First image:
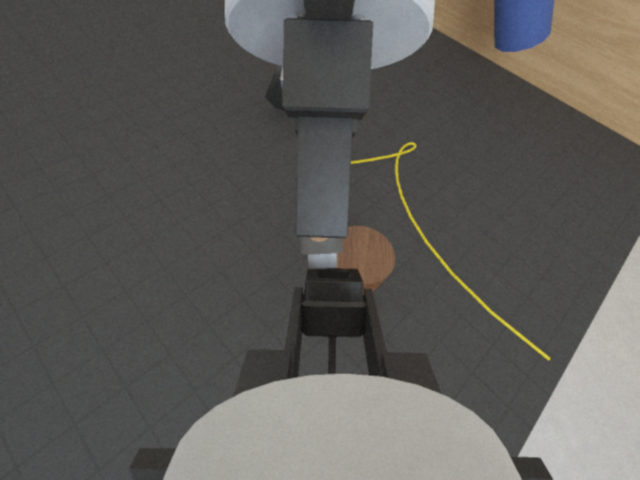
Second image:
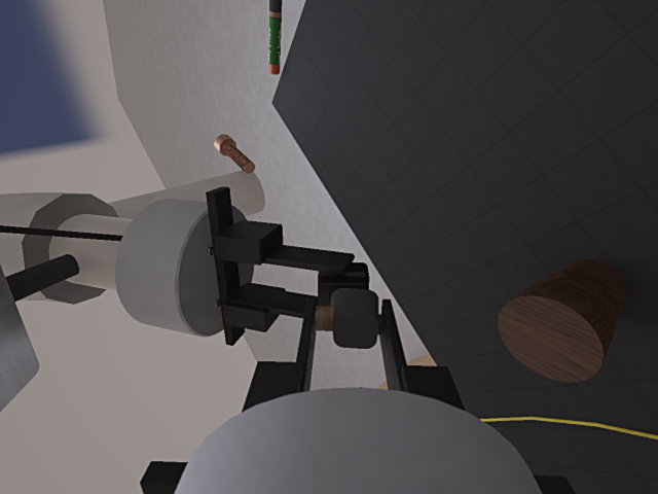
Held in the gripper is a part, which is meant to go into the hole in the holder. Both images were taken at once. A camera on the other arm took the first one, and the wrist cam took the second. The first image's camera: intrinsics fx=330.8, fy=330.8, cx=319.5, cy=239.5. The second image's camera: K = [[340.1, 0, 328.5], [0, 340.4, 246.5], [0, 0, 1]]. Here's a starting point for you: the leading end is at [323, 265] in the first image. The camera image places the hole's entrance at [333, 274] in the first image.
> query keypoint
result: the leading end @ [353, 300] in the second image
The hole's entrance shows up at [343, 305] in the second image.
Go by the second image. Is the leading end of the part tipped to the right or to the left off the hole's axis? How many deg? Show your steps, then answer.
Leading end at [353, 300]
20 mm back along its center line: [355, 321]
If it were straight, that would be at [355, 324]
The difference has a component of 0.2 px to the left
At about 2.29 px/mm, that's 0.2 / 2.29 = 0.1 mm
Its tail end leans asin(0.1 / 20) = 0° that way
So: 0°

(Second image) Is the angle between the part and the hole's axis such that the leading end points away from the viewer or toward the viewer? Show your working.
Leading end at [353, 300]
20 mm back along its center line: [355, 321]
If it were straight, that would be at [355, 324]
The difference has a component of 2.8 px toward the viewer
At about 1.92 px/mm, that's 2.8 / 1.92 = 1.5 mm
Its tail end leans asin(1.5 / 20) = 4° that way, so its leading end points away from the viewer
So: away

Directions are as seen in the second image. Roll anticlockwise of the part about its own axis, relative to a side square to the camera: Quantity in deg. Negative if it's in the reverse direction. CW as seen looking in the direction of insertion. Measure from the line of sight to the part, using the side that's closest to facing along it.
-7

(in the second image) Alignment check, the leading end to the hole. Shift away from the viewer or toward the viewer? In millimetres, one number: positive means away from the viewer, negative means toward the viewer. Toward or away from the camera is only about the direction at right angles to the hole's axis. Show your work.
The second image: leading end at [353, 300], hole at [343, 305]
The first image: leading end at [323, 265], hole at [333, 274]
Let g be the gap along the axis, d the offset away from the second image's camera, and s the offset to the right in the second image
s ≈ 5.4 mm
In the second image it looks -2.3 mm out along the axis: 0.53 g + 0.85 d - 0.02 s = -2.3
In the first image it looks 4.0 mm out along the axis: 0.97 g + 0.02 d + 0.25 s = 4.0
Solving: g = 2.8 mm, d = -4.3 mm
So: 4.3

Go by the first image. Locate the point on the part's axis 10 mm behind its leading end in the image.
[322, 243]

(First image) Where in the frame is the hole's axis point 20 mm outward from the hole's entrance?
[334, 229]

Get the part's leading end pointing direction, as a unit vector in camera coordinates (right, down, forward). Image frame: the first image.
[0.06, 0.99, 0.16]

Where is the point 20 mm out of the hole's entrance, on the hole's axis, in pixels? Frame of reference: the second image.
[343, 328]

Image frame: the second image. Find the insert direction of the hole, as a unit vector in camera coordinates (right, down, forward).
[0.03, -0.38, 0.92]

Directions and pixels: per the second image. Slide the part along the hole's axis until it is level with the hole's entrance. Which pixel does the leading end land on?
[353, 297]

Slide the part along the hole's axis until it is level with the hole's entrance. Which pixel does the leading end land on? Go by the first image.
[323, 271]

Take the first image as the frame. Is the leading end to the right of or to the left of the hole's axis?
left

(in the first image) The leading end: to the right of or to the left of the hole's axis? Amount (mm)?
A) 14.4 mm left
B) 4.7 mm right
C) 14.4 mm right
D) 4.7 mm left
D
